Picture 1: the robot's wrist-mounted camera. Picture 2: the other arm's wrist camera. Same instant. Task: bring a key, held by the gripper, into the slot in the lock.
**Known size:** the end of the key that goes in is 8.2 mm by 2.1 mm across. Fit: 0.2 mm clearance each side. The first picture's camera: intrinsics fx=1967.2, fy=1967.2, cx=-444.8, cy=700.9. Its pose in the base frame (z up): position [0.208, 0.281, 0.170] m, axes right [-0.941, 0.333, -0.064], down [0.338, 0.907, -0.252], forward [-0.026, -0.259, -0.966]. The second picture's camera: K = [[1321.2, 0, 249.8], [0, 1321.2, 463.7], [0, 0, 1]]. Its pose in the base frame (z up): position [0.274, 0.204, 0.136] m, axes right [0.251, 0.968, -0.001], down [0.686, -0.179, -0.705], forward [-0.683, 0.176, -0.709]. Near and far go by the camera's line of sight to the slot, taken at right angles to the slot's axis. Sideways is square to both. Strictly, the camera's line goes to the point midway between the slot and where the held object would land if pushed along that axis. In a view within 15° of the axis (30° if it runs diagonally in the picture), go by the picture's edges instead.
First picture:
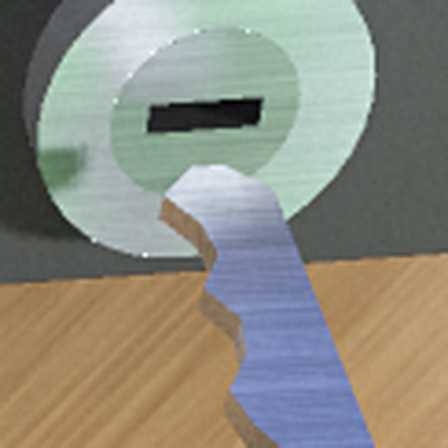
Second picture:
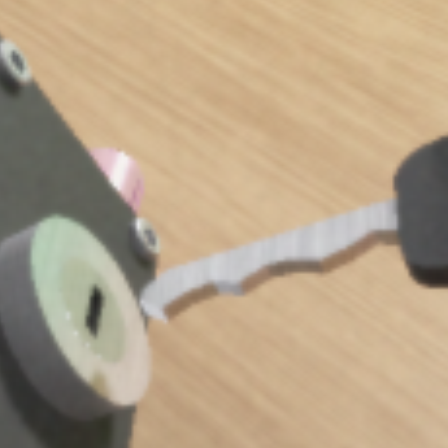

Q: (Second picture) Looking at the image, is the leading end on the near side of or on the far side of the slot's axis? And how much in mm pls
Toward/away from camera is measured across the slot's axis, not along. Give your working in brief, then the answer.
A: The second picture: leading end at [144, 302], slot at [94, 310]
The first picture: leading end at [204, 177], slot at [204, 115]
Let g be the gap along the axis, d the offset away from the second picture's camera, and s the offset downward in the second picture
s ≈ 1.8 mm
In the second picture it looks 6.0 mm out along the axis: 0.9 g + 0.44 d = 6.0
In the first picture it looks -1.9 mm across the axis (right is positive): 0.49 d - 0.87 s = -1.9
Solving: g = 7.0 mm, d = -0.7 mm
So: near side, 0.7 mm
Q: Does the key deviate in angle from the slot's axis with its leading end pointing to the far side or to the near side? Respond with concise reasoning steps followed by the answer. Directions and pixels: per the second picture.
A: If it were straight, the key would be seen about 66° from end-on
It's seen about 72° from end-on
Its rear end leans 72 - 66 = 6° to the far side, so its leading end points to the near side
So: near side
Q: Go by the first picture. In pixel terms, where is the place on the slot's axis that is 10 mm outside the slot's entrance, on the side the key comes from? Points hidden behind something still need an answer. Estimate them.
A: [237, 183]
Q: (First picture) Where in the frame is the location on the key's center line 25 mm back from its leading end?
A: [291, 417]
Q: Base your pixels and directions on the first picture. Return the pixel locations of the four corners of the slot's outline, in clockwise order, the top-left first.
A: [149, 104], [264, 96], [258, 126], [145, 134]
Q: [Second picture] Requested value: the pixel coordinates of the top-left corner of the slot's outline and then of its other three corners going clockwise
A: [93, 282], [104, 296], [95, 339], [84, 325]
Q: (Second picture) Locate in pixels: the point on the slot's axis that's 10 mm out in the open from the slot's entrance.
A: [161, 279]
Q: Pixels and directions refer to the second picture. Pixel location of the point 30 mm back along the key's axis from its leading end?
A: [377, 230]
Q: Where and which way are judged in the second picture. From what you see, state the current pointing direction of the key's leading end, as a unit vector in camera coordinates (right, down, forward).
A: [-0.93, 0.25, 0.28]
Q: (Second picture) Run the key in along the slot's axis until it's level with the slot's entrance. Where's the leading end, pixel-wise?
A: [98, 324]
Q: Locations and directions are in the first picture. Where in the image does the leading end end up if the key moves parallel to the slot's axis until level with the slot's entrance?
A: [182, 130]
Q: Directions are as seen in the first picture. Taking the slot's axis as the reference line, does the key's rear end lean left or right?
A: left
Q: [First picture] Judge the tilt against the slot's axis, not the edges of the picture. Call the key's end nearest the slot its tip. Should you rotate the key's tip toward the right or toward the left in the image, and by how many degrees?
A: Toward the left, 3°
